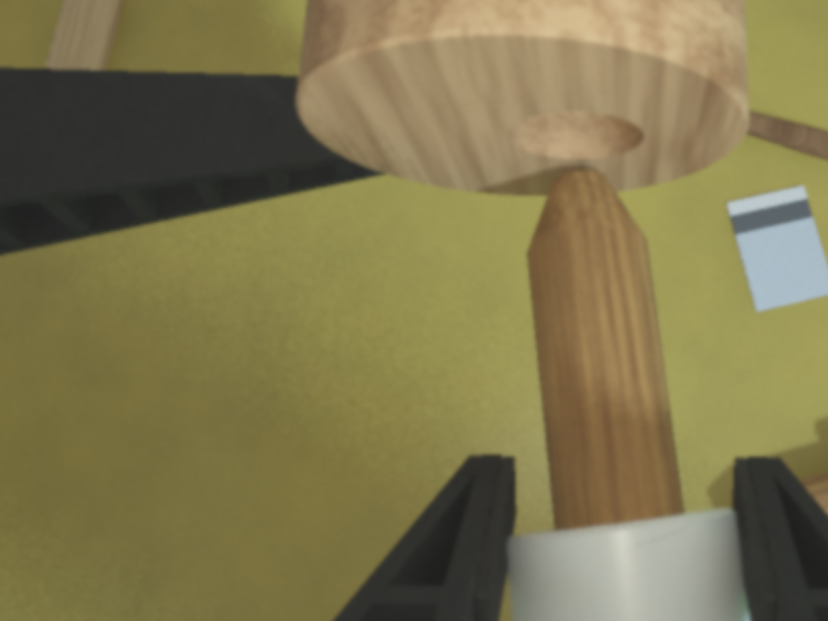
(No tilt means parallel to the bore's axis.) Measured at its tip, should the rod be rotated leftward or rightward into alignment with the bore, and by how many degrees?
Rightward, 7.4°
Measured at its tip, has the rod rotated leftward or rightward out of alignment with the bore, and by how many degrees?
Leftward, 7.4°
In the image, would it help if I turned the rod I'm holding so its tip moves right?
Yes
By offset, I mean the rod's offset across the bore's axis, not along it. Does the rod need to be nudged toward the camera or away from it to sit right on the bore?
Toward it
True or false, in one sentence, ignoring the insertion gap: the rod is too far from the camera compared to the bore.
True, it is too far from the camera.
